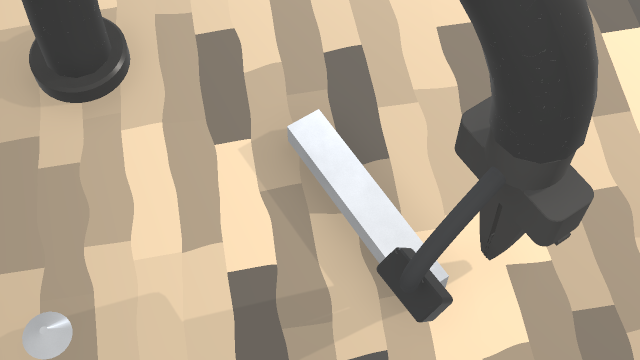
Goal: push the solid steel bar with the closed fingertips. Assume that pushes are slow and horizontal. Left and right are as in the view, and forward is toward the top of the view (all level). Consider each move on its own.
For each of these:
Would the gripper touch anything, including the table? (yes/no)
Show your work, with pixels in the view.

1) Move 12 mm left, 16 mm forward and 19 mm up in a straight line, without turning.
Path of the gripper's tip: (489, 253) to (476, 225)
Height above the table: 12 mm to 31 mm
Nothing is in the way.
Answer: no

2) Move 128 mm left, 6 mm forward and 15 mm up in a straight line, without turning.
Path of the gripper's tip: (489, 253) to (333, 239)
Height above the table: 12 mm to 27 mm
After 49 mm, a finger hits the solid steel bar at (421, 241).
Answer: yes

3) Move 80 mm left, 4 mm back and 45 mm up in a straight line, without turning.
Path of the gripper's tip: (489, 253) to (395, 234)
Height above the table: 12 mm to 57 mm
Nothing is in the way.
Answer: no

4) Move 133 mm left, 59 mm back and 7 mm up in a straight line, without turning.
Path of the gripper's tip: (489, 253) to (327, 319)
Height above the table: 12 mm to 19 mm
After 40 mm, a finger hits the solid steel bar at (437, 261).
Answer: yes
